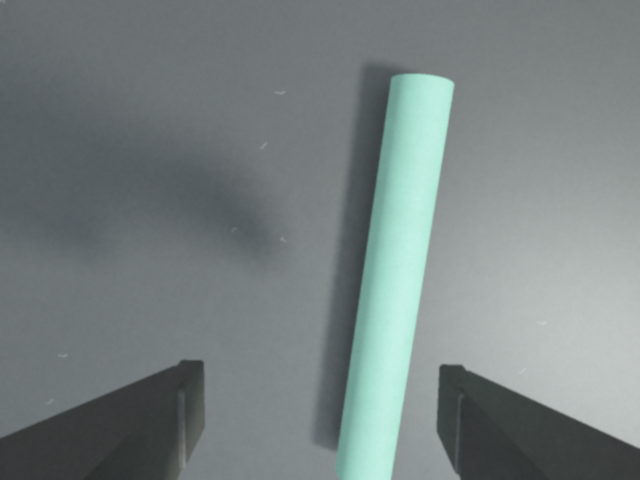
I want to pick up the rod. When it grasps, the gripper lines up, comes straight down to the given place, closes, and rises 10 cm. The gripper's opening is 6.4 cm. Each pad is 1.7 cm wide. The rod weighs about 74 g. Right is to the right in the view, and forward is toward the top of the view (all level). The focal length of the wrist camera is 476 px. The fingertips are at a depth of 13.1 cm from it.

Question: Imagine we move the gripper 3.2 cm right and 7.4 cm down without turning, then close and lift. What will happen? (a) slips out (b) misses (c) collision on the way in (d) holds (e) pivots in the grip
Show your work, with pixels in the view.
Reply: Open fingertips: [322, 318] and [472, 321]
Their height above the table: 1.2 cm
Way in: clear.
The fingers overlap it by 1.3 cm from their tips.
Width at the pads: 2.5 cm
Once gripped, the pads press on it head-on.
Weight: about 74 g
Center of mass: [391, 287], 1.4 cm horizontally from the middle of where it's gripped
The pads can hold that.
Answer: d

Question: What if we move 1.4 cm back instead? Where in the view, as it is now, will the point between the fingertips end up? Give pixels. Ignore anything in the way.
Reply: [320, 442]

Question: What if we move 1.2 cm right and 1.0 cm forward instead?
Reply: [365, 361]
